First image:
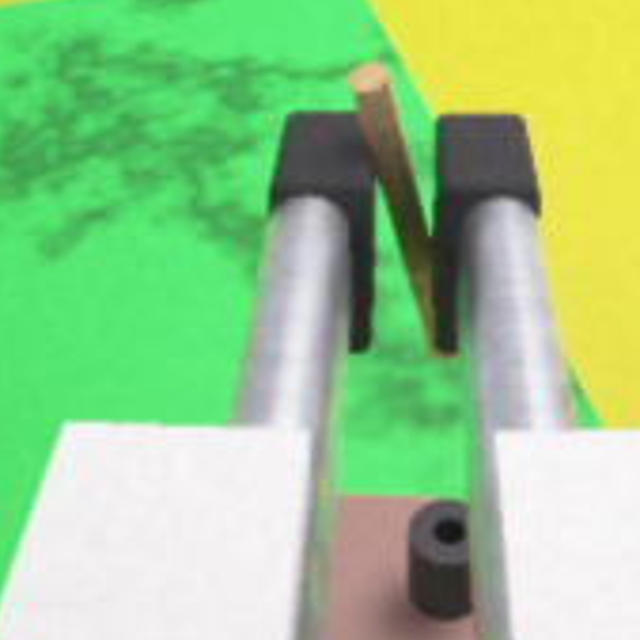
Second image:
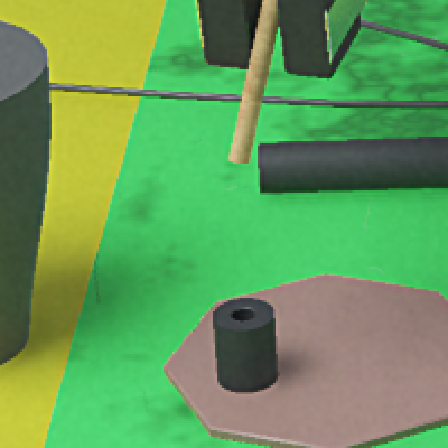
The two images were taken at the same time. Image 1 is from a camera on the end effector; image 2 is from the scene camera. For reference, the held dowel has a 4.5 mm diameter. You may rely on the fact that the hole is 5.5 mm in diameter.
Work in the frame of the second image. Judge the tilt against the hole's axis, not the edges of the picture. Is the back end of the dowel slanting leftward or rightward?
It slants rightward.
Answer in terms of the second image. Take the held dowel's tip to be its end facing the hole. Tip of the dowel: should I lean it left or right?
Right.
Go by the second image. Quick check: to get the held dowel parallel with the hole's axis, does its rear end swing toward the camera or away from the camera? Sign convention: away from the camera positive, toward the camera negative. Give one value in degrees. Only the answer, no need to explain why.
-9
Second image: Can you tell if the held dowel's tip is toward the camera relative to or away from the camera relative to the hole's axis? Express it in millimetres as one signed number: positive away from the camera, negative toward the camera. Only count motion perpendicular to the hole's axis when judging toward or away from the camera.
-2.3
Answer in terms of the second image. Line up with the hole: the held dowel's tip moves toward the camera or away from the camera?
away
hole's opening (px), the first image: (449, 530)
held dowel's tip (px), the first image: (444, 348)
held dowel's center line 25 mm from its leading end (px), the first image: (414, 241)
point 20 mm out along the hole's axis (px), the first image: (454, 451)
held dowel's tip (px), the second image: (239, 160)
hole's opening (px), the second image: (243, 313)
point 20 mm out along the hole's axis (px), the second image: (238, 237)
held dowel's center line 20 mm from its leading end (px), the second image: (257, 74)
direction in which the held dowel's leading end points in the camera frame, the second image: [-0.23, 0.92, 0.30]
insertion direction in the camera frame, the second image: [0.01, 0.88, 0.48]
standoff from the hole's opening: 40.6 mm
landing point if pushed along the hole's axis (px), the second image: (250, 318)
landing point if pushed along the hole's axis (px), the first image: (436, 523)
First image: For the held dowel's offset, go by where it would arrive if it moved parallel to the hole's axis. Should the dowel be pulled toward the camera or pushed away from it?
pulled
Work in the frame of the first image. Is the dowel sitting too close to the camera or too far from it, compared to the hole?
Too far
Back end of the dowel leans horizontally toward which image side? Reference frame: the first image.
Left
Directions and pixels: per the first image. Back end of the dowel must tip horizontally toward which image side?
Right
